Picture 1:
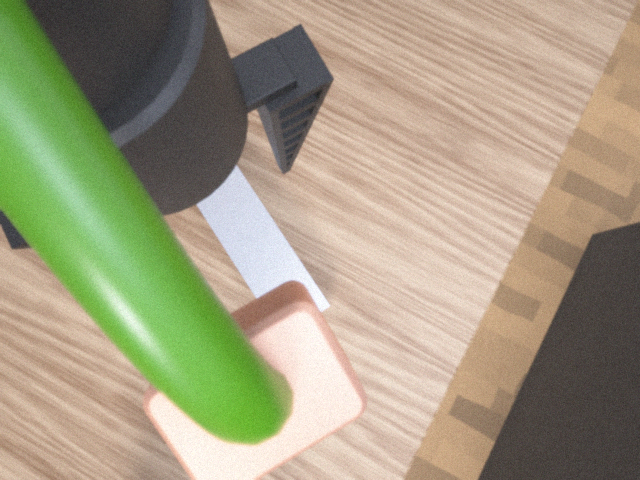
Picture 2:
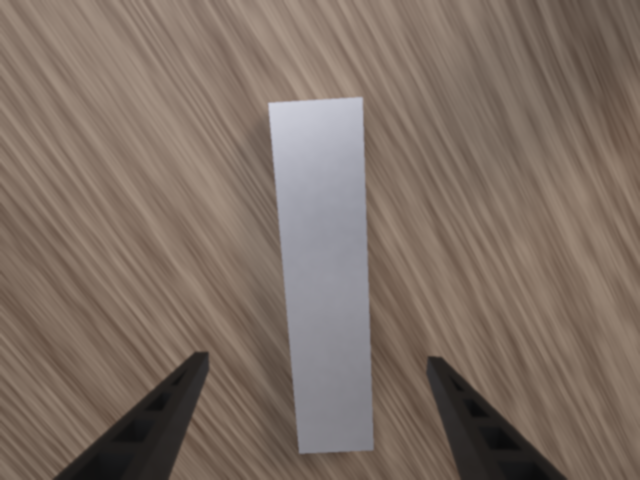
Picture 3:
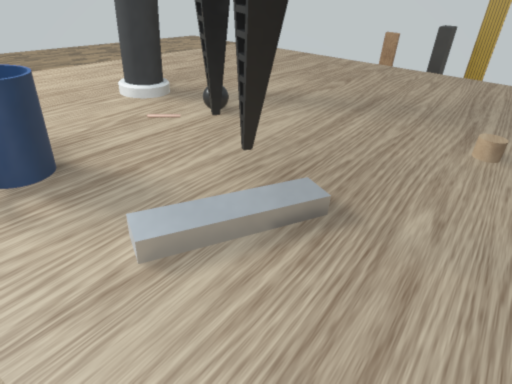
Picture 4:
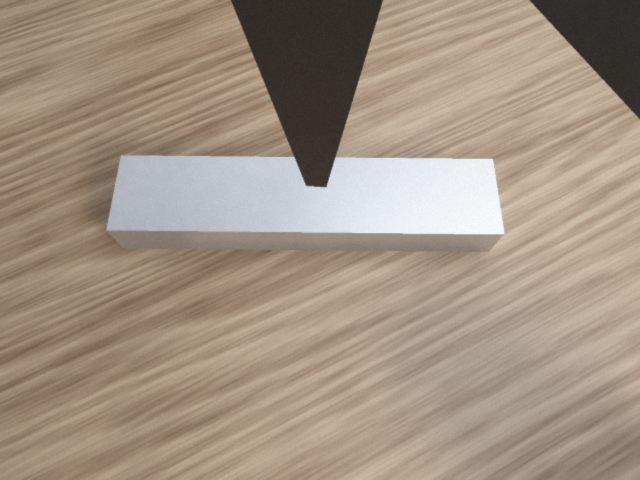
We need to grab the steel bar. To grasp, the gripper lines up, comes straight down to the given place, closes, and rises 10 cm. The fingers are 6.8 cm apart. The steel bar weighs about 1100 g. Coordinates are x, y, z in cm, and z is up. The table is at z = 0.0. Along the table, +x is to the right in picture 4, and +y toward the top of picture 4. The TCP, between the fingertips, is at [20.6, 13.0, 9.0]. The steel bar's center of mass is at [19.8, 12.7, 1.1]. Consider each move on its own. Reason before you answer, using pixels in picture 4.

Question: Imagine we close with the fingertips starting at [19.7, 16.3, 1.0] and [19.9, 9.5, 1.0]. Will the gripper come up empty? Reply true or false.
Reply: Open fingertips: [306, 141] and [309, 269]
Their height above the table: 1.0 cm
Way in: clear.
The fingers overlap it by 1.1 cm from their tips.
Width at the pads: 3.8 cm
Once gripped, the pads press on it head-on.
Weight: about 1100 g
Center of mass: [306, 204], 0.1 cm horizontally from the middle of where it's gripped
The pads can hold that.
Answer: false

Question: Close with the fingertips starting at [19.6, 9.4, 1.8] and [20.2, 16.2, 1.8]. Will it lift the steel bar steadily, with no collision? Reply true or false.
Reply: Open fingertips: [302, 265] and [316, 134]
Their height above the table: 1.8 cm
Way in: clear.
The fingers overlap it by 0.3 cm from their tips.
Width at the pads: 3.8 cm
Once gripped, the pads press on it about 5° from head-on.
Weight: about 1100 g
Center of mass: [306, 204], 0.2 cm horizontally from the middle of where it's gripped
The pads can hold that.
Answer: true
